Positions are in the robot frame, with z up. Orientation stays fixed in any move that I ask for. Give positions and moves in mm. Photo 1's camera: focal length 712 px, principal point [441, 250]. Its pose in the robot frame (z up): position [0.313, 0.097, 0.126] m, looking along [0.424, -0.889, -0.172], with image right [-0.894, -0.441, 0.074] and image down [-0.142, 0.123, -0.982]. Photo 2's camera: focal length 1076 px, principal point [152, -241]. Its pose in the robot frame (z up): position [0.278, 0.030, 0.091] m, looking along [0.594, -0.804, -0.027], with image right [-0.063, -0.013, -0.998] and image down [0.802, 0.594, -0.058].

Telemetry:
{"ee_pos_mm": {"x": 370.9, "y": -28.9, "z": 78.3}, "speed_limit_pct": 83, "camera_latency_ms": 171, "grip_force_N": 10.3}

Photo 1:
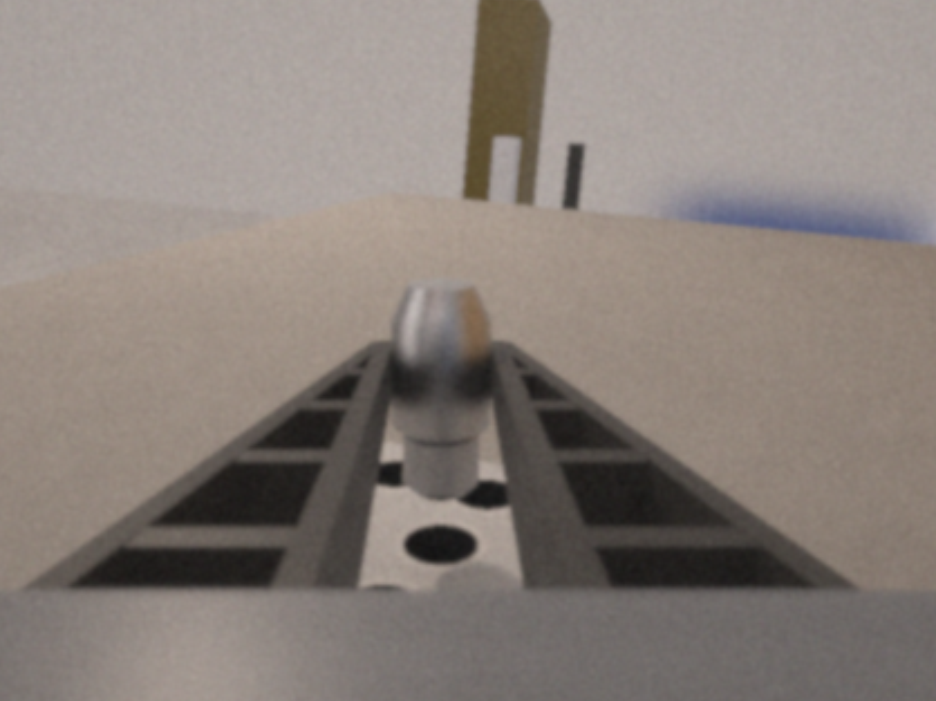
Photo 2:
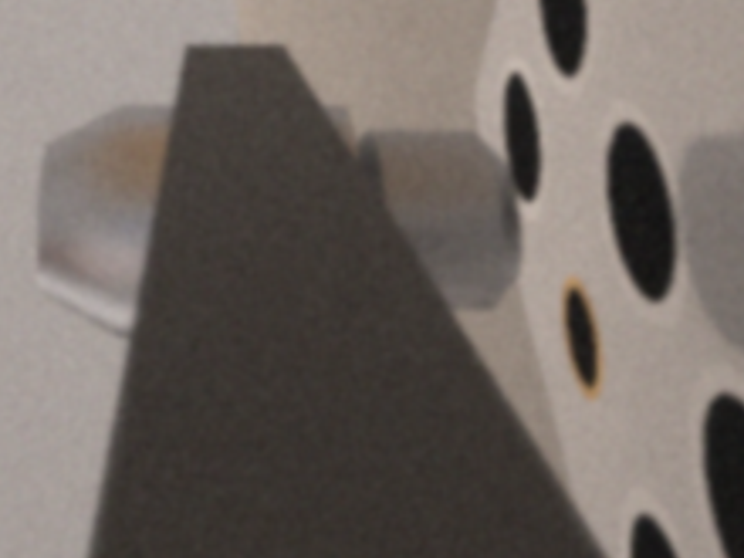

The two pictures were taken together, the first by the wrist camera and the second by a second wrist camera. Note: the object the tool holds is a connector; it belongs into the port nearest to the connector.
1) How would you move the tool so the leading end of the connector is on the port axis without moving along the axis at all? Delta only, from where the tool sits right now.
{"x": 0.6, "y": -1.2, "z": 0.0}
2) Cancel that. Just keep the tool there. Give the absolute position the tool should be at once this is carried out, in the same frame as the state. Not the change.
{"x": 370.9, "y": -28.9, "z": 78.3}
